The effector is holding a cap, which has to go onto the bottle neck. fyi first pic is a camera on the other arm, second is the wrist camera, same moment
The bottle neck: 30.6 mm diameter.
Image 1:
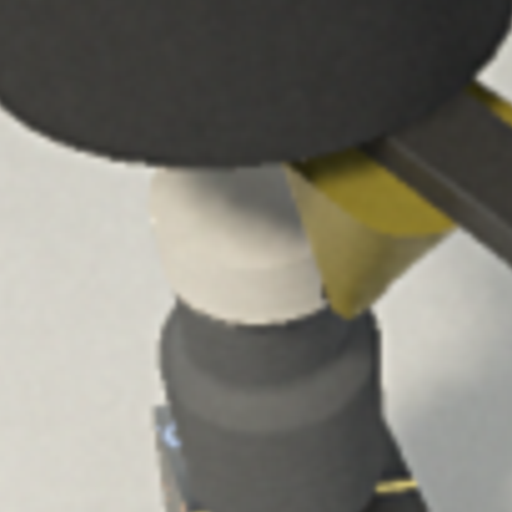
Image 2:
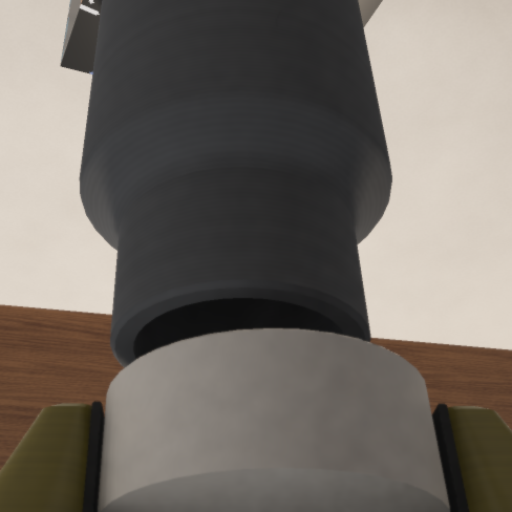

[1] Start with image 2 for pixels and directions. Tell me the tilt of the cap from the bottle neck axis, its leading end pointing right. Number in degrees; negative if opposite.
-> 0
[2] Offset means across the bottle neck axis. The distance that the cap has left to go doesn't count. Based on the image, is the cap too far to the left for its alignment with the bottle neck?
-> No
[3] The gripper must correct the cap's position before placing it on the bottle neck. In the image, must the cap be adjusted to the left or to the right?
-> To the left
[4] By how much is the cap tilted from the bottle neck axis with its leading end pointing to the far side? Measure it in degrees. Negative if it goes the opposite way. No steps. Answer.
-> 0
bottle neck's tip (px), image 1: (256, 260)
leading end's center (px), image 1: (264, 242)
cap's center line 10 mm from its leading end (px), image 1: (259, 200)
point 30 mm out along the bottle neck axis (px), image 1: (238, 129)
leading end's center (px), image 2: (264, 401)
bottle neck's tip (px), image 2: (239, 351)
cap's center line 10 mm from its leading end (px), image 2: (270, 496)
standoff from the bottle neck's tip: 6.2 mm
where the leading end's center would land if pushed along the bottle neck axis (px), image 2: (262, 350)
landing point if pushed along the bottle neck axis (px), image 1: (267, 267)
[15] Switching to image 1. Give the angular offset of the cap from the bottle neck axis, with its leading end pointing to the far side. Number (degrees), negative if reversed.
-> 0
